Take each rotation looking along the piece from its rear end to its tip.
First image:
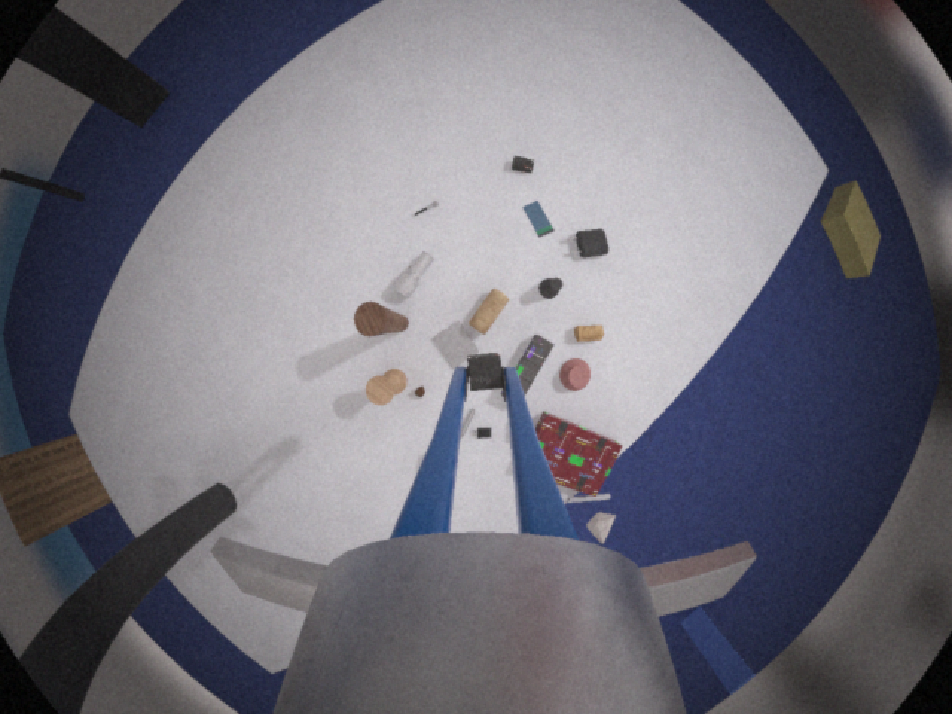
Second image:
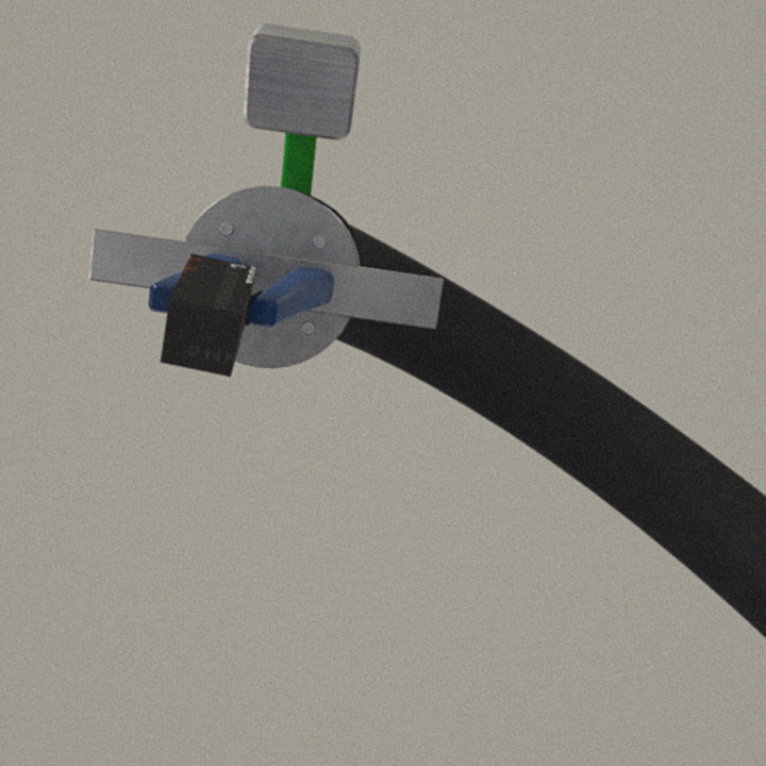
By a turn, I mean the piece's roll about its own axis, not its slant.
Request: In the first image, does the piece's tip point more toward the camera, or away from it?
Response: away
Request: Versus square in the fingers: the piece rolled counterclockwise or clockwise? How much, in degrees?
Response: counterclockwise, 6°
